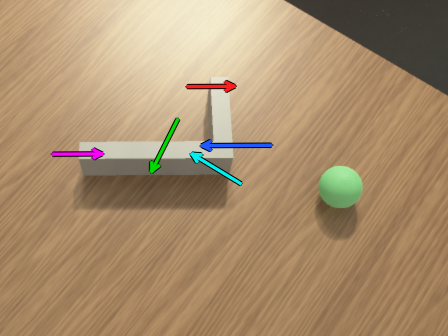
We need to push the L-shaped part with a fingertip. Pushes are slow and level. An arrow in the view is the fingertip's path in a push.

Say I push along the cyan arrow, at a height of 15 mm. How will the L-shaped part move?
It slides, and turns counterclockwise by about 15° (seen from above).
